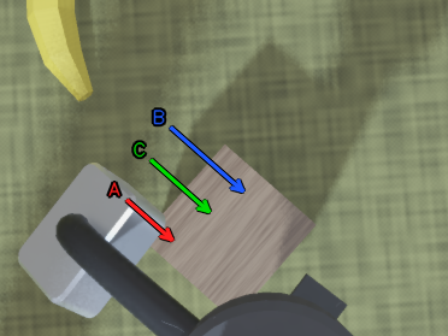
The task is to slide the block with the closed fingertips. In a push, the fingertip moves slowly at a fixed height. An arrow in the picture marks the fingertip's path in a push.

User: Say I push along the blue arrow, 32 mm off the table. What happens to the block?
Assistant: It slides, and turns clockwise by about 15° (seen from above).
